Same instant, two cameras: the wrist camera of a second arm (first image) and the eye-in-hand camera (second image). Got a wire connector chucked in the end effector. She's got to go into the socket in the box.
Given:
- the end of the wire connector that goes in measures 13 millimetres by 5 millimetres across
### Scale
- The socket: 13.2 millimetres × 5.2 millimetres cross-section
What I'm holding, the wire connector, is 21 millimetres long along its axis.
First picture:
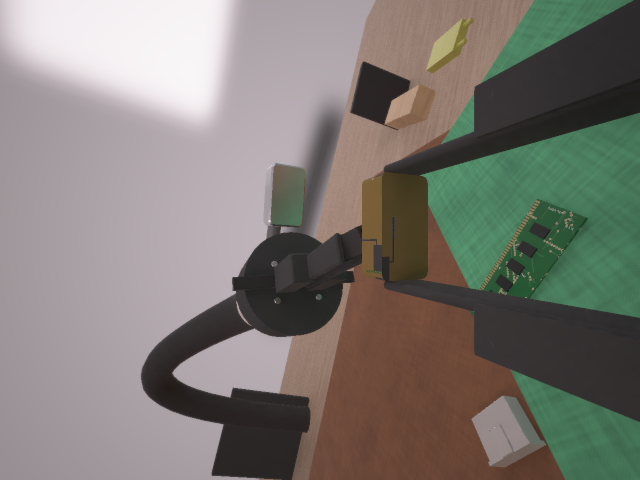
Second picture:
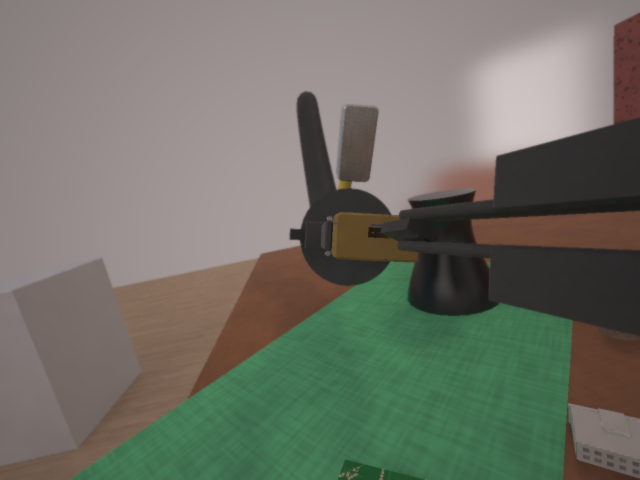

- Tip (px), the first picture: (364,237)
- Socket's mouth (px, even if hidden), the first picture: (378,231)
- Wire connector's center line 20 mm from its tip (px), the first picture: (343,247)
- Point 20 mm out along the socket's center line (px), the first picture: (355,232)
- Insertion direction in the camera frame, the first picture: [0.40, 0.00, -0.92]
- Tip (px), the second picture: (393,233)
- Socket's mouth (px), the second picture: (381,232)
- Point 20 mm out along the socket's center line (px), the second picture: (393,232)
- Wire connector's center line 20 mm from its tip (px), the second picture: (421,230)
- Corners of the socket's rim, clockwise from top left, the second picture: (368,226), (394,228), (394,238), (367,237)
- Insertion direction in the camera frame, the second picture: [-0.04, -0.01, 1.00]
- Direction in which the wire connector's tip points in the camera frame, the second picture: [-0.31, 0.05, 0.95]
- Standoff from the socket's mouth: 11 mm
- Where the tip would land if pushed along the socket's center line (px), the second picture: (386,233)
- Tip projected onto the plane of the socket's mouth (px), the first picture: (378,237)
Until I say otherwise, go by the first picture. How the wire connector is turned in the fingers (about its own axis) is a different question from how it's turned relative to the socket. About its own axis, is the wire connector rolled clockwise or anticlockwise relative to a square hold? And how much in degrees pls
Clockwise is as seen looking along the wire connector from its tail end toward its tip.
Clockwise, 20 degrees
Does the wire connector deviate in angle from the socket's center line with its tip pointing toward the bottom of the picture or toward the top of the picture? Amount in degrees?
Up, 15 degrees
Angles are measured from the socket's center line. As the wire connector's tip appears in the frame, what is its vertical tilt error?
Tip tilted up
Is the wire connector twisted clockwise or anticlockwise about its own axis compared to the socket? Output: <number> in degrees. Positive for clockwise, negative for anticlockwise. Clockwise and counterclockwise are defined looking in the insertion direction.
19
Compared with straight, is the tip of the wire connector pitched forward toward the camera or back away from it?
The tip is pitched back away from the camera.
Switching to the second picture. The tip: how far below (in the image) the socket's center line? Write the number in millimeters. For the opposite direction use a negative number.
0
